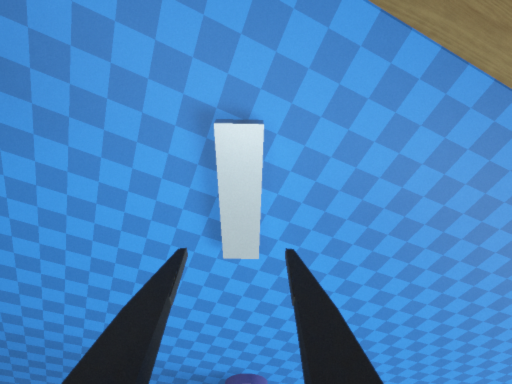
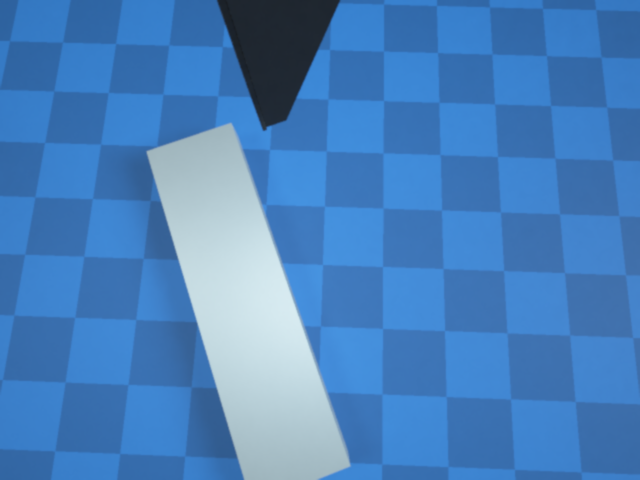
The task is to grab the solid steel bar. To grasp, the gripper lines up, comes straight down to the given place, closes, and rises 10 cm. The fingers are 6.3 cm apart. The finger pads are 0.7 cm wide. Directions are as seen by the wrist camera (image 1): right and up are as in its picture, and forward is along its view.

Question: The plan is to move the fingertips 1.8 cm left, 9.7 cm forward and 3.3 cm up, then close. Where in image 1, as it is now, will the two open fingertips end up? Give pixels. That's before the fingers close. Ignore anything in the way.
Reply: (197, 196) and (256, 197)

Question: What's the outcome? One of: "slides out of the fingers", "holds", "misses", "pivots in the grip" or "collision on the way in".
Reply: collision on the way in

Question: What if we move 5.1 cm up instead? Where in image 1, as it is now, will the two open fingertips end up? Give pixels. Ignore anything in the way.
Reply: (187, 171) and (285, 172)

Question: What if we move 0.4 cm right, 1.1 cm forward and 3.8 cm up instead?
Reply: (198, 192) and (289, 192)
